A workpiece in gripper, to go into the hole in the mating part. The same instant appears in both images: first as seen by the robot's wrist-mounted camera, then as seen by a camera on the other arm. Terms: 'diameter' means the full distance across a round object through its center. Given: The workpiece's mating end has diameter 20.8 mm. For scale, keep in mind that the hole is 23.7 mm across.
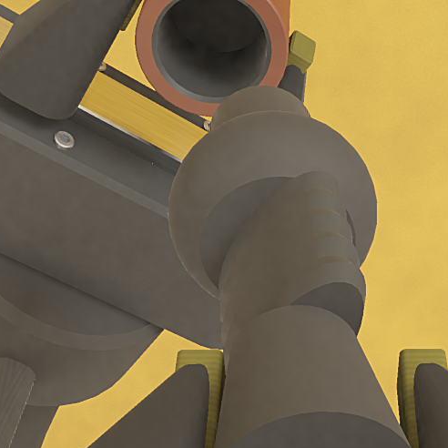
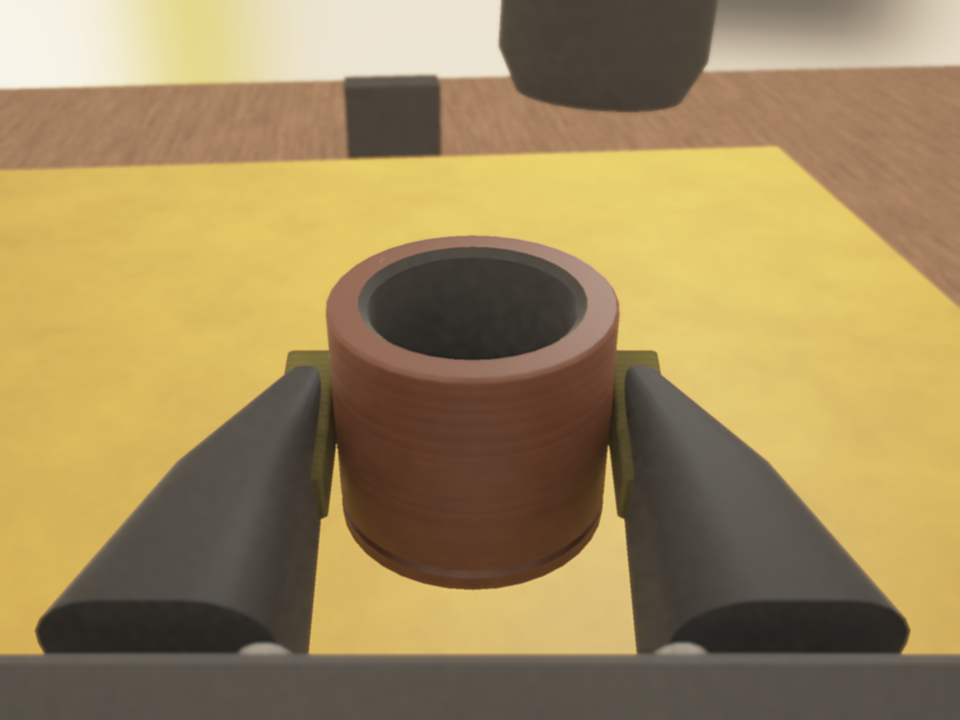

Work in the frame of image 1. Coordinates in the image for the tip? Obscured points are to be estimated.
(260, 127)
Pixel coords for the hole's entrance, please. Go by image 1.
(211, 48)
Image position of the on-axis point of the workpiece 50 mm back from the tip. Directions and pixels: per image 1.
(280, 261)
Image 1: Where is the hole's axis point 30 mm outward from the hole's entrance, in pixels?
(199, 115)
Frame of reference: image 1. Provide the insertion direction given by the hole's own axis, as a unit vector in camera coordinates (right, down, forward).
[-0.01, -0.64, 0.76]
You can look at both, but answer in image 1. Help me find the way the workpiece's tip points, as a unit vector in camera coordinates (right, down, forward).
[-0.11, -0.59, 0.80]
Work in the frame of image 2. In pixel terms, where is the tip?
(598, 92)
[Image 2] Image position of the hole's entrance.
(472, 298)
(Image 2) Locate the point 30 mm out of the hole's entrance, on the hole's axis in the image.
(472, 27)
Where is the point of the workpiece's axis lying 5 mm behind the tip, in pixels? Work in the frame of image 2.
(603, 41)
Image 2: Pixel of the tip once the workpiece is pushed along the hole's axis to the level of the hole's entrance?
(584, 294)
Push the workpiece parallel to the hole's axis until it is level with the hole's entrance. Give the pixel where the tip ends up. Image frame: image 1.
(264, 75)
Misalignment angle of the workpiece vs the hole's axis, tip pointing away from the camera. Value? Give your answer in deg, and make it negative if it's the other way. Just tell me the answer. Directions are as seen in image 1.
+5
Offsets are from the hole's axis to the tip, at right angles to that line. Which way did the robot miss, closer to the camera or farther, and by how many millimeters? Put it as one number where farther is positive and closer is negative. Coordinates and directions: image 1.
+4.2 mm
